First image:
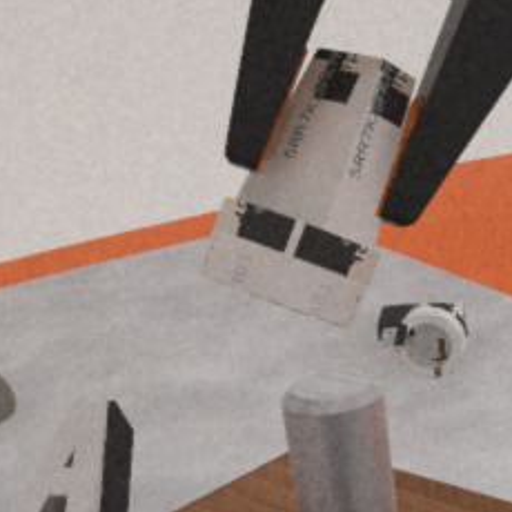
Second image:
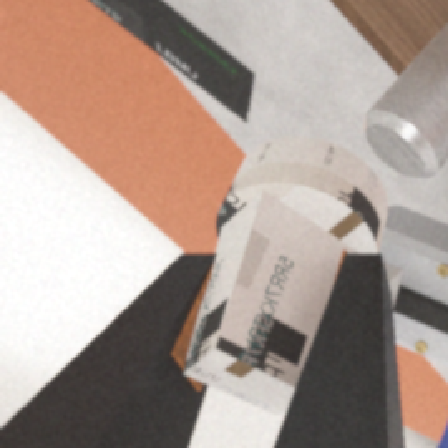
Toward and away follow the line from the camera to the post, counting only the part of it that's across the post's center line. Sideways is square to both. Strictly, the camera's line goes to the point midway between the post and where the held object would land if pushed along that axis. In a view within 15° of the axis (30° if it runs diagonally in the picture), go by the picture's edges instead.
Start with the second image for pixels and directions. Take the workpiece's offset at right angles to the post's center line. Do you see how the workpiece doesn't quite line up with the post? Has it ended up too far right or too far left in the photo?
It's ended up too far left.
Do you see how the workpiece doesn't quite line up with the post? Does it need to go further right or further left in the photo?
It needs to go further right.
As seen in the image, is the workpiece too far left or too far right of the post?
Too far left
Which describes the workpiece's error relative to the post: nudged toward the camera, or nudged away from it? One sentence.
It's nudged away from the camera.
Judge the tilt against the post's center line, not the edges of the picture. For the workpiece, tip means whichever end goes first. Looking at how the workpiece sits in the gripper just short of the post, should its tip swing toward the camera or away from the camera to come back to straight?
Its tip should swing 28° toward the camera.
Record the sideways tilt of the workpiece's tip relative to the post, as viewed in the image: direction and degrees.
Left, 14°
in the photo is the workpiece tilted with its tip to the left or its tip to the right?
left
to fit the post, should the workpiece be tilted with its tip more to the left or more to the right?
right
